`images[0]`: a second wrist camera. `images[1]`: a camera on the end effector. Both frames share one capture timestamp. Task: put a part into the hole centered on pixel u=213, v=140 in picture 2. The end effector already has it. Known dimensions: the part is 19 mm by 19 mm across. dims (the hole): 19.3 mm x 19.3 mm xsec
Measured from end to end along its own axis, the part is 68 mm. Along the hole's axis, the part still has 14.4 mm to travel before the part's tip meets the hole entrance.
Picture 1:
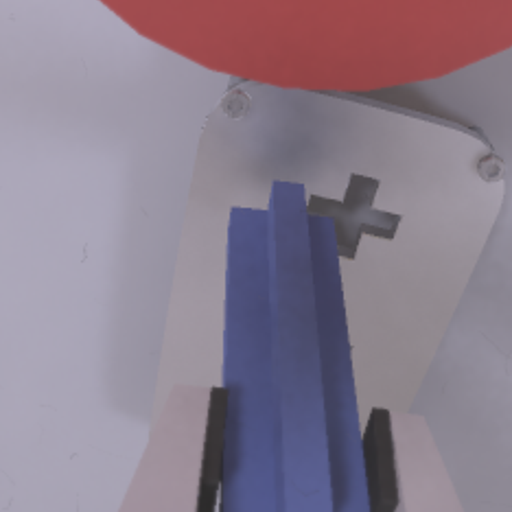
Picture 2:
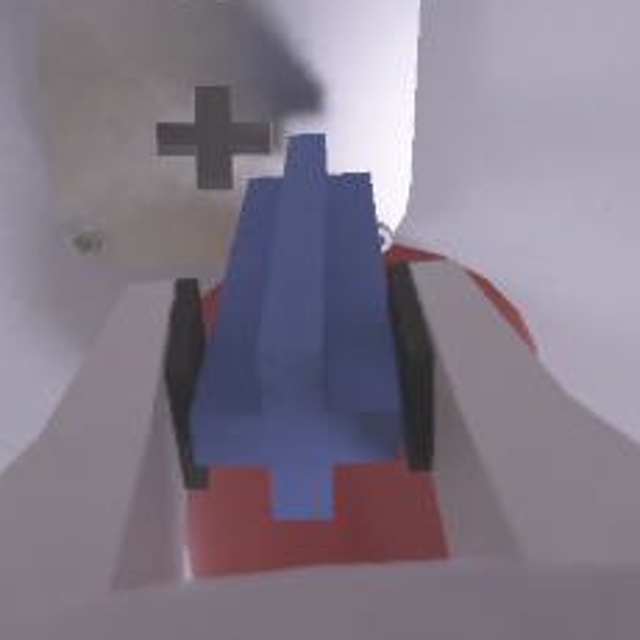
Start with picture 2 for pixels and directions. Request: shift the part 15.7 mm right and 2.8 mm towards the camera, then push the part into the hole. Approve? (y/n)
No. That move goes the wrong way. Tilt the part's back end 4° right and 8° away from the camera, pivoting on its tip. Turn it 4° clockwise, as seen from its back end. Move the part 15.7 mm left and 2.8 mm towards the camera. Then guide it straight in.
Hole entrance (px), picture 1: [352, 218]
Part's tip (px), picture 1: [280, 223]
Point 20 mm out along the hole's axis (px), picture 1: [359, 268]
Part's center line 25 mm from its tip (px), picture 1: [284, 315]
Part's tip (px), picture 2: [310, 191]
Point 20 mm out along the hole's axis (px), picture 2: [208, 193]
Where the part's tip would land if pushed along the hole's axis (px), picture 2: [305, 153]
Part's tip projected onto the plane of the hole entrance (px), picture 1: [281, 190]

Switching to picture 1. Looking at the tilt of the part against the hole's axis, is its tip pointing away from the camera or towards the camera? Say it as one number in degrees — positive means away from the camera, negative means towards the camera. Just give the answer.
-9

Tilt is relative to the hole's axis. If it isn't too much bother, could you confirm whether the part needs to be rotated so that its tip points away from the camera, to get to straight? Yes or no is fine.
Yes
